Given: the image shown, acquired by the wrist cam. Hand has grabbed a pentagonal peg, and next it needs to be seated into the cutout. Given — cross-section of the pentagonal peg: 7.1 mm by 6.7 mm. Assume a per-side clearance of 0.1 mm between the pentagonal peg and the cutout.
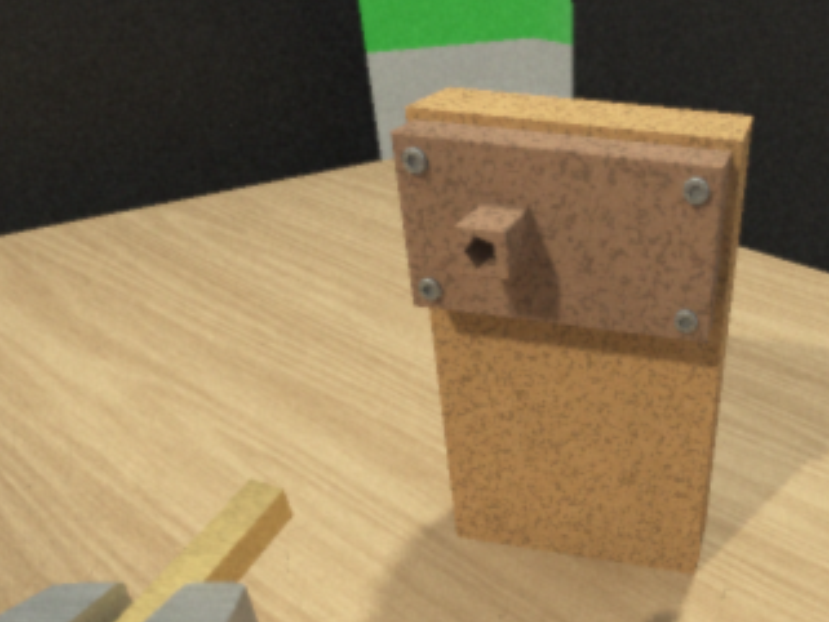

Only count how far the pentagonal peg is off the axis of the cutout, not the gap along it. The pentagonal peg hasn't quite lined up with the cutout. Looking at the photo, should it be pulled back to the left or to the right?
It should be pulled back to the left.
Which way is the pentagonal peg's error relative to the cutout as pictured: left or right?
Right
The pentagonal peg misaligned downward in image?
Yes
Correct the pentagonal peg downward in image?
No
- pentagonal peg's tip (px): [267, 500]
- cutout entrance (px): [481, 253]
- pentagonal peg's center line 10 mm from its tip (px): [223, 550]
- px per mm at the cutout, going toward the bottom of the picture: 4.7
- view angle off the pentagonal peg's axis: 52 deg
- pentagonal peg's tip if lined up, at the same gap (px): [250, 473]
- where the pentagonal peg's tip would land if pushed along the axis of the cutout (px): [488, 272]
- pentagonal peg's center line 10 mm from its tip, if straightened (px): [221, 547]
